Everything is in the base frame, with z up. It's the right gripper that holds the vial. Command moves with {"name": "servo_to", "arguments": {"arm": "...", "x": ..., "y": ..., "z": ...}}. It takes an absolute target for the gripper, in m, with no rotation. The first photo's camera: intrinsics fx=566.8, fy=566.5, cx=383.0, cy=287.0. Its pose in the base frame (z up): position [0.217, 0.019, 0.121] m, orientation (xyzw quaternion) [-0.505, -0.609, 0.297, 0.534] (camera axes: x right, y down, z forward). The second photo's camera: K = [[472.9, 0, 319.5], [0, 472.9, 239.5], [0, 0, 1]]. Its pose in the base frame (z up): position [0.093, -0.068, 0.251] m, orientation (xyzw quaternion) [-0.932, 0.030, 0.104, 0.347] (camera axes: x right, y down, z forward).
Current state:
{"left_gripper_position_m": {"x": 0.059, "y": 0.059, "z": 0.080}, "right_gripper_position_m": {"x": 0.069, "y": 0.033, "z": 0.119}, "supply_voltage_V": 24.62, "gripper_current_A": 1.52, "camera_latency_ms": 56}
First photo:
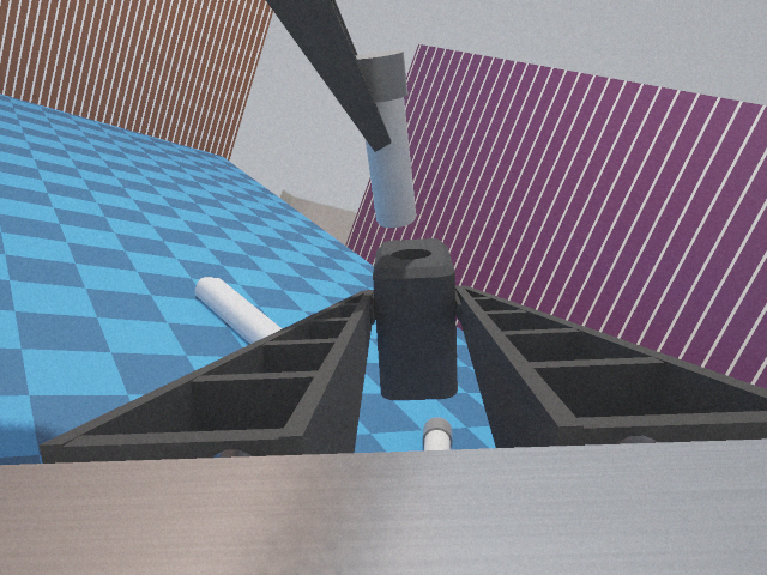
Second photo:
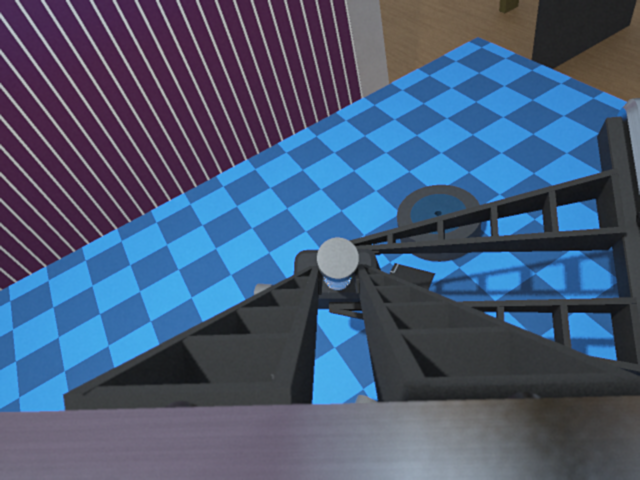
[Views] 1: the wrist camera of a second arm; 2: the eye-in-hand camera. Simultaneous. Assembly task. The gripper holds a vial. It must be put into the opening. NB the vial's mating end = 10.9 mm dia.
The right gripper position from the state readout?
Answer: {"x": 0.069, "y": 0.033, "z": 0.119}
